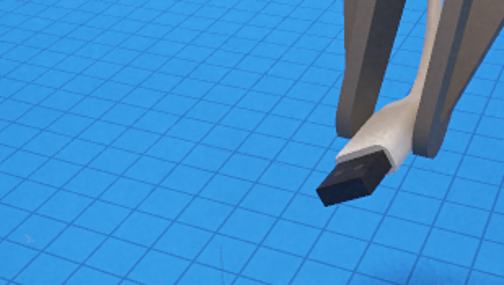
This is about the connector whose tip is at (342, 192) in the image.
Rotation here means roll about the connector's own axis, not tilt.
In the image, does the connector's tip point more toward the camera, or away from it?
Toward
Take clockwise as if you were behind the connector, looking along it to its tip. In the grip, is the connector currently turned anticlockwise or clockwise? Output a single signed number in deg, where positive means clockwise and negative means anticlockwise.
32
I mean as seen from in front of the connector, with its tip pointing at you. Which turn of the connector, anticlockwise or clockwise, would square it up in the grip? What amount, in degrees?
Clockwise, 32°
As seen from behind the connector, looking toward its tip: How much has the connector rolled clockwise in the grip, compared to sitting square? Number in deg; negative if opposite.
32
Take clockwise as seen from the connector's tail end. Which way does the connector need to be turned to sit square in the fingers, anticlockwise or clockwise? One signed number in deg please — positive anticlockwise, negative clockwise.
32
